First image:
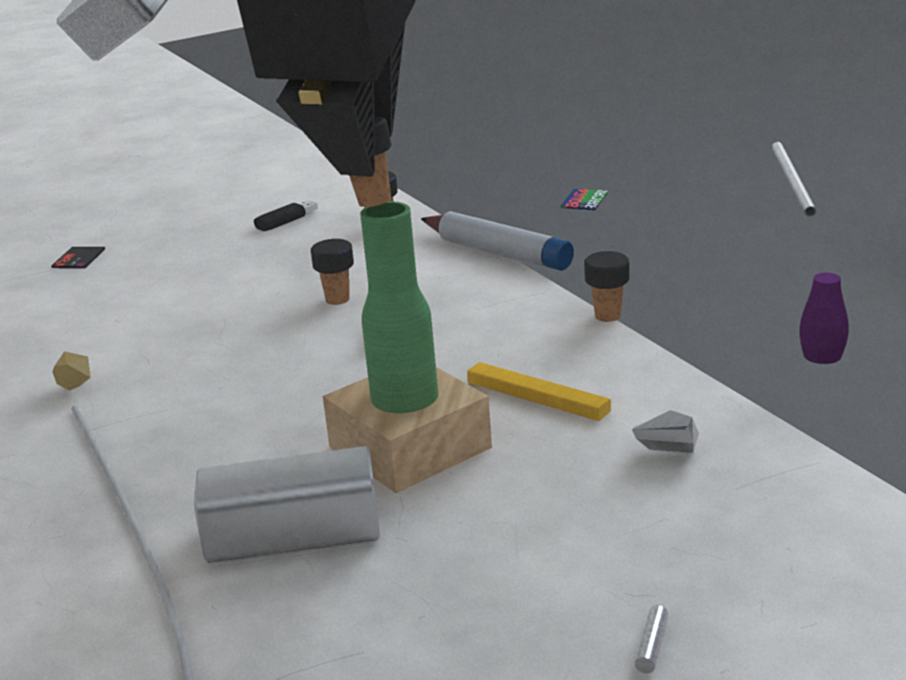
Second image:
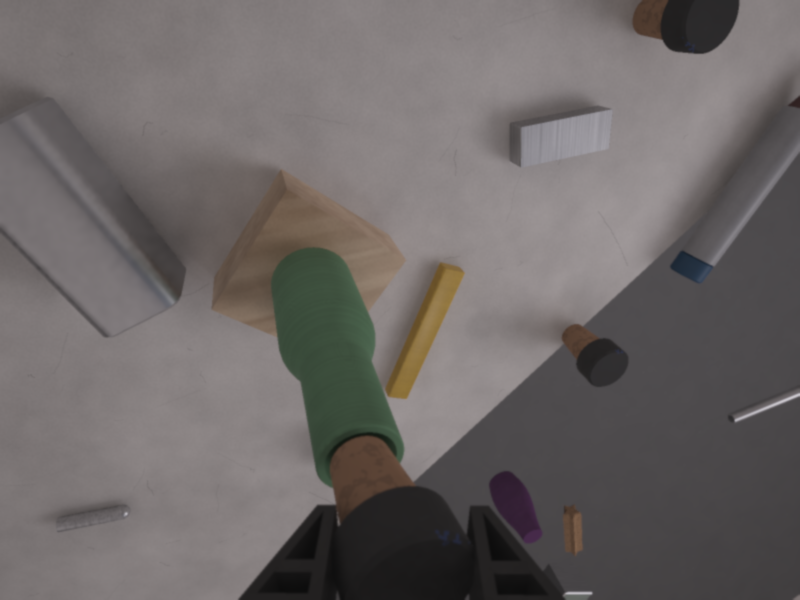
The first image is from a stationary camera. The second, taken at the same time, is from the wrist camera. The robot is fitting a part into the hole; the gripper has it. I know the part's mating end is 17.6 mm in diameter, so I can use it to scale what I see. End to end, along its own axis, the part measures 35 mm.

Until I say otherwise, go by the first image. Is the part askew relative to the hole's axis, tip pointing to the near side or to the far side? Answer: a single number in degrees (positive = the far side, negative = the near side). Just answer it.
-7
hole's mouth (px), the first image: (385, 210)
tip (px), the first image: (375, 201)
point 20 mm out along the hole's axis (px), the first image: (380, 166)
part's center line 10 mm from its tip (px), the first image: (370, 179)
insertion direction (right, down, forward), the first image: [0.08, 0.89, 0.45]
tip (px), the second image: (360, 462)
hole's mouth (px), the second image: (361, 460)
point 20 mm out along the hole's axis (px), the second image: (381, 532)
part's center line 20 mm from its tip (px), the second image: (387, 527)
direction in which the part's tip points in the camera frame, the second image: [-0.34, -0.35, 0.88]
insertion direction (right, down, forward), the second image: [-0.28, -0.48, 0.83]
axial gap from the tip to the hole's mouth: 0.4 cm
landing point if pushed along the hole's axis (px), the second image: (356, 449)
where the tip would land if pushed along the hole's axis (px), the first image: (375, 210)

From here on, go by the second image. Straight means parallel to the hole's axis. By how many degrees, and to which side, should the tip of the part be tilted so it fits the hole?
5° to the right

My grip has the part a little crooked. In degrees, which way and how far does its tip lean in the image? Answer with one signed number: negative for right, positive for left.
5°
